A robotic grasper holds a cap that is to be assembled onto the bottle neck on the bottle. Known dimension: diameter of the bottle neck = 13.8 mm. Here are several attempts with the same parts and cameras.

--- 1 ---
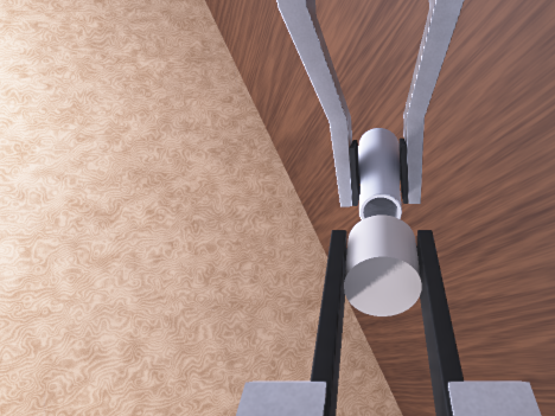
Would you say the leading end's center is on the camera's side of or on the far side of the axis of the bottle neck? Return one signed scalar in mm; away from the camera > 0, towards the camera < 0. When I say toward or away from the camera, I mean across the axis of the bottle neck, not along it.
-1

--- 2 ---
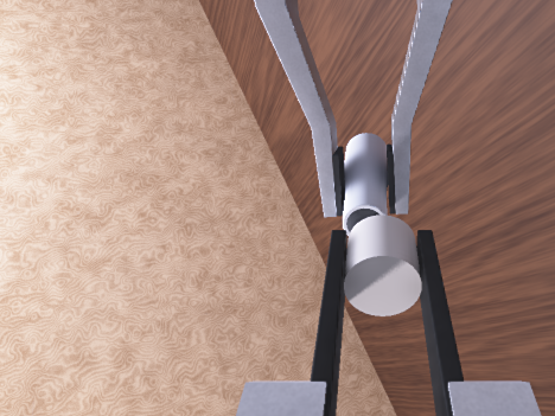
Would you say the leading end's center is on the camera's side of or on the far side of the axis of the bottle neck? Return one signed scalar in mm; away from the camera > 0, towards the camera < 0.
0
